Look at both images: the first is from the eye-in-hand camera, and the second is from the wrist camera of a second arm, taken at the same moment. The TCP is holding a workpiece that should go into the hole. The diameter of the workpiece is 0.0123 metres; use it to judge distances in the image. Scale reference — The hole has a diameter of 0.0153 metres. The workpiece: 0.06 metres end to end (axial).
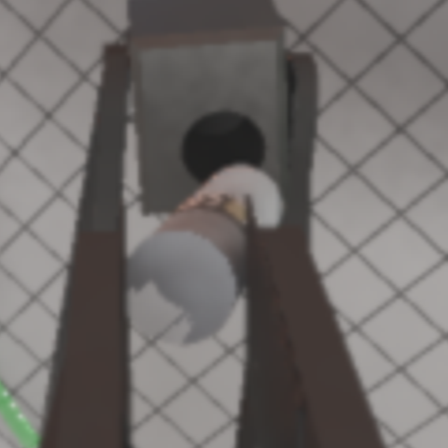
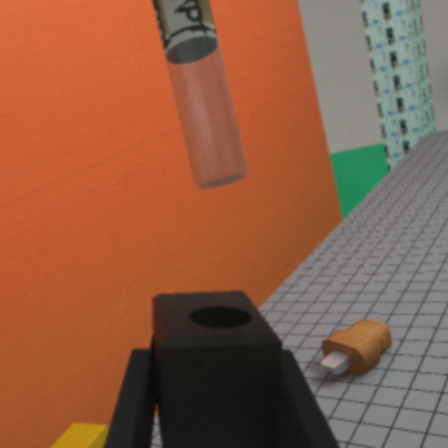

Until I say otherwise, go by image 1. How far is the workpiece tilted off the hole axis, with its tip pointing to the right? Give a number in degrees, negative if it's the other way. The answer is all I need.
+8
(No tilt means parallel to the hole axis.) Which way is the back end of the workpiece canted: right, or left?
It's canted left.
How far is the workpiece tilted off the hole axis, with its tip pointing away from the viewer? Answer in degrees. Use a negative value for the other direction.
+18
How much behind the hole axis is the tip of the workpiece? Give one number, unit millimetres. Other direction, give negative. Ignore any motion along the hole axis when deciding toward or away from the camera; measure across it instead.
-3.5
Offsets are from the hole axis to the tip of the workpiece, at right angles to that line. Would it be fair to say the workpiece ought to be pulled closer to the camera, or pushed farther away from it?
pushed
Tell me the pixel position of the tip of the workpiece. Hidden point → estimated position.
x=241, y=205
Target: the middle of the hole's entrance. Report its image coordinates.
x=223, y=150
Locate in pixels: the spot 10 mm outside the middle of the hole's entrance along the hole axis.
x=228, y=172
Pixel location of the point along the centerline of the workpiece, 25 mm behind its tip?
x=220, y=232
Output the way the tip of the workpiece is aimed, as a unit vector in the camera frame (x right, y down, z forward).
[0.24, -0.10, 0.97]
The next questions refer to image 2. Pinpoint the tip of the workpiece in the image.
x=221, y=182
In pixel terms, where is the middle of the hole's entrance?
x=220, y=316
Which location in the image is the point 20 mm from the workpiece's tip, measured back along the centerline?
x=202, y=95
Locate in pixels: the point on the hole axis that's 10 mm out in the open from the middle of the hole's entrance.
x=221, y=277
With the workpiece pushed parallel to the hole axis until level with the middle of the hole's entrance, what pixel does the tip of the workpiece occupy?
x=219, y=311
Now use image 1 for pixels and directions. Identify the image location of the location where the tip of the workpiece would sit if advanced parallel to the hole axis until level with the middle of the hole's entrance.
x=224, y=131
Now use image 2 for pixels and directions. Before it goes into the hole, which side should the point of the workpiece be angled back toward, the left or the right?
It should be angled back toward the left.
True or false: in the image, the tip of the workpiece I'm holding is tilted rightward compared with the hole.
True
